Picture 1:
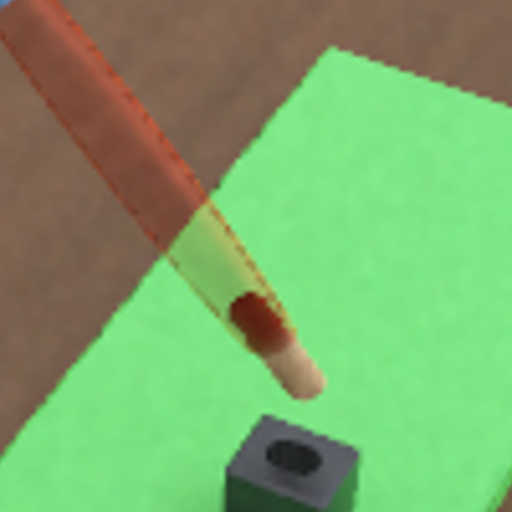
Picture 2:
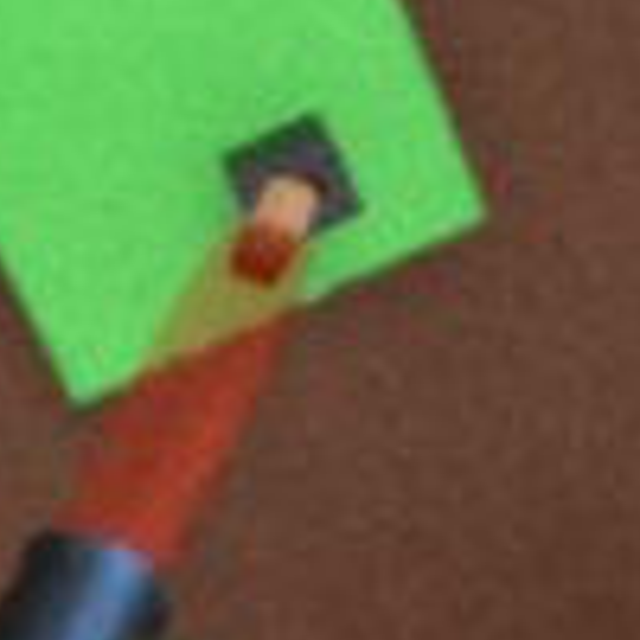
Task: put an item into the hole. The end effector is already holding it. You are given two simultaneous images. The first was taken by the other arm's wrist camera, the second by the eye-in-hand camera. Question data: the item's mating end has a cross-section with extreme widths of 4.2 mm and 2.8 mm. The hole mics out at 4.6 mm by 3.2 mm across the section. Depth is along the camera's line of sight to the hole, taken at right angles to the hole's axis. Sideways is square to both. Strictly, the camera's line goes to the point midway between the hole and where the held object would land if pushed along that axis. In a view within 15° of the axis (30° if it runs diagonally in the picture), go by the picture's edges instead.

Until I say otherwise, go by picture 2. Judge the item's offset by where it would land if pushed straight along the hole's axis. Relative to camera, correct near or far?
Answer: Far
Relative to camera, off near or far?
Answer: Near
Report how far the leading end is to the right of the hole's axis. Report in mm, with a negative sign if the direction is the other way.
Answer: -0.2
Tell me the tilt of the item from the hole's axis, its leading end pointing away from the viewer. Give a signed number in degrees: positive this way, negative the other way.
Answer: -8
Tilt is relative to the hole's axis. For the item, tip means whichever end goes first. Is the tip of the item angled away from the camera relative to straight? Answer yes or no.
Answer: no
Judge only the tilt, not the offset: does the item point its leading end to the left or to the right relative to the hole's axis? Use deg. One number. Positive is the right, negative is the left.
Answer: 34
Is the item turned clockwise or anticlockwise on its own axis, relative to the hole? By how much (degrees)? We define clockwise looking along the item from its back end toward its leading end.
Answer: Hard to tell from this view: probably between 40 degrees clockwise and 10 degrees clockwise. A closer look or another angle would help.
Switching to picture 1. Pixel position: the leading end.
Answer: [307, 387]
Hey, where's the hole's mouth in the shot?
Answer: [293, 457]
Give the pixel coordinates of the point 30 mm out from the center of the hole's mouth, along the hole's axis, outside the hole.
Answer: [316, 156]
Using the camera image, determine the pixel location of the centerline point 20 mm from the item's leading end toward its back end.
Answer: [165, 200]
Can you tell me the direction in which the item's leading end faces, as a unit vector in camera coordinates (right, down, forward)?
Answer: [0.52, 0.63, 0.57]
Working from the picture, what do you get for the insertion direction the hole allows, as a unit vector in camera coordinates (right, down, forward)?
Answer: [-0.04, 0.65, 0.76]
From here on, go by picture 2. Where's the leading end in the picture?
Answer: [292, 194]
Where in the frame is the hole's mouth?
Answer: [298, 199]
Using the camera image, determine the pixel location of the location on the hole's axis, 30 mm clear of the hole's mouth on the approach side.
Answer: [374, 345]
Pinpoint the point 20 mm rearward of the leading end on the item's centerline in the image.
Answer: [203, 372]
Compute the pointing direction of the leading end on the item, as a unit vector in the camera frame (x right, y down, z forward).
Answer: [0.41, -0.71, 0.56]
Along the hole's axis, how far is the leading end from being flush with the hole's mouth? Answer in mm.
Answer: 5.3 mm
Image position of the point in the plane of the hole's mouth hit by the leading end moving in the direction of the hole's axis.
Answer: [281, 173]
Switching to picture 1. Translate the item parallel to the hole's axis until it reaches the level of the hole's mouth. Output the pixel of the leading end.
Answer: [303, 434]
